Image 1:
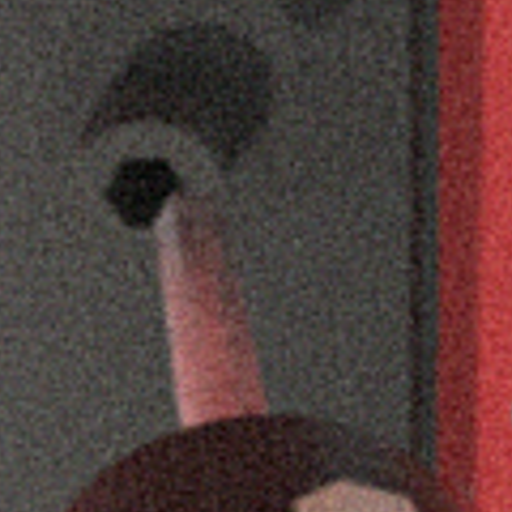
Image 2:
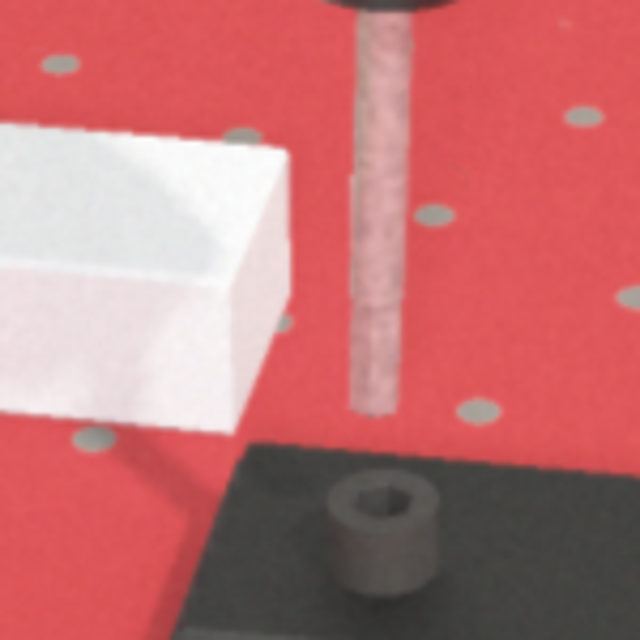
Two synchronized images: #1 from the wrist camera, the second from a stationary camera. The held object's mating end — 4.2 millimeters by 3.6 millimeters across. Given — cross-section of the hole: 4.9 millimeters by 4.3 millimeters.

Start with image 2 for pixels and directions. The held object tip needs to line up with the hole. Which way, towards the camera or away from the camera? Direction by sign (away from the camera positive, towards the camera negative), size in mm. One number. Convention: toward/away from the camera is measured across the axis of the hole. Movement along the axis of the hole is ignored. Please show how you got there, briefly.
Image 2: tip at (373,407), hole at (383,500)
Image 1: tip at (191,221), hole at (146,193)
Let g be the gap along the axis, d the offset away from image 2's camera, and s the offset to the right in image 2
s ≈ -0.7 mm
In image 2 it looks 7.4 mm out along the axis: 0.82 g + 0.57 d = 7.4
In image 1 it looks 2.6 mm across the axis (right is positive): 0.94 d + 0.34 s = 2.6
Solving: g = 6.9 mm, d = 3.0 mm
So: -3.0
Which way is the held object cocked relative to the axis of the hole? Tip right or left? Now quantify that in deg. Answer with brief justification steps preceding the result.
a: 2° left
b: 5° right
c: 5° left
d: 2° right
Tip at (373,407)
30 mm back along its center line: (383,59)
If it were straight, that would be at (369,76)
The difference has a component of 14.4 px right
At about 13.21 px/mm, that's 14.4 / 13.21 = 1.1 mm
Its back end leans asin(1.1 / 30) = 2° that way, so its tip points left
So: a
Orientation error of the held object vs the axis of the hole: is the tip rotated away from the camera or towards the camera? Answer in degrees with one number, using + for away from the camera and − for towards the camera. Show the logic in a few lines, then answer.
If it were straight, the held object would be seen about 56° from end-on
It's seen about 62° from end-on
Its back end leans 62 - 56 = 6° away from the camera, so its tip points towards the camera
So: -6
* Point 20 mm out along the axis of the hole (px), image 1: (127,348)
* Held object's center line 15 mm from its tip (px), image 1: (212,346)
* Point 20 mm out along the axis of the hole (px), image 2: (380,287)
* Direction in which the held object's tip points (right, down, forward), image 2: [-0.05, 0.91, 0.42]
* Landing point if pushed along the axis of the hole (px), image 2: (374,479)
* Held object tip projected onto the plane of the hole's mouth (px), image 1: (195,173)
